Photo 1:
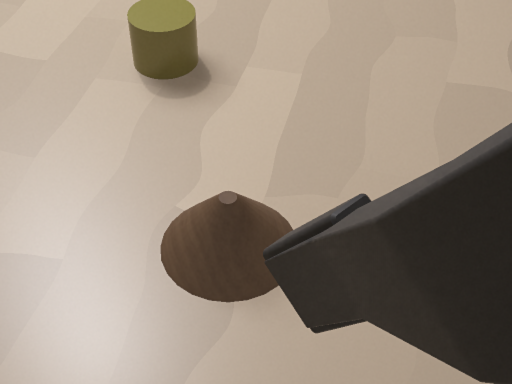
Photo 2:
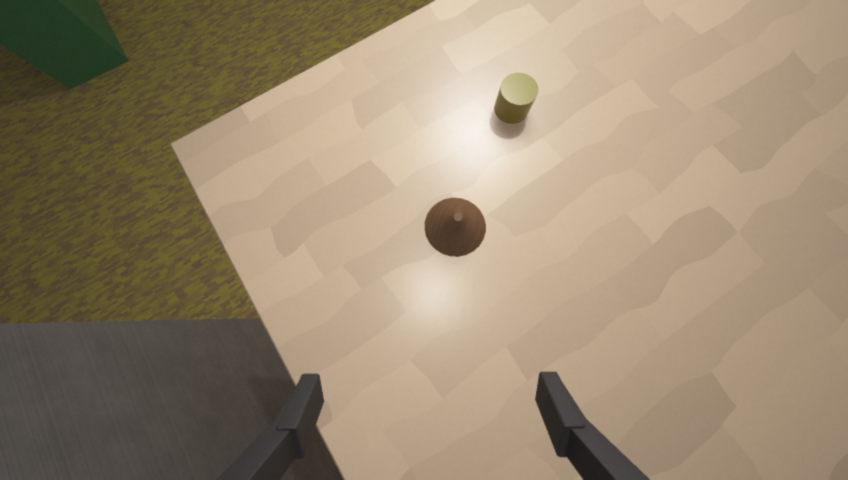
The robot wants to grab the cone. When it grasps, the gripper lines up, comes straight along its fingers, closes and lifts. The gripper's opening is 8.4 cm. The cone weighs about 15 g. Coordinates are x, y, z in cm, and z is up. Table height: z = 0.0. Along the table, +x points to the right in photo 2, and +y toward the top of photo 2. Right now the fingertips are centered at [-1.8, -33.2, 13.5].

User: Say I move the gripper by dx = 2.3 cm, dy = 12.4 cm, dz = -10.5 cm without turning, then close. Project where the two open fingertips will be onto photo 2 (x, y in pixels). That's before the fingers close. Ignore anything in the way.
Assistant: [405, 193] and [508, 192]

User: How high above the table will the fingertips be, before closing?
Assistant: 3.0 cm

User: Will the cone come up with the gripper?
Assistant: No

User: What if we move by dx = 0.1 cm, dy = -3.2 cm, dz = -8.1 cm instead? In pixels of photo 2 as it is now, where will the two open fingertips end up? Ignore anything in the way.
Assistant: [363, 412] and [498, 411]
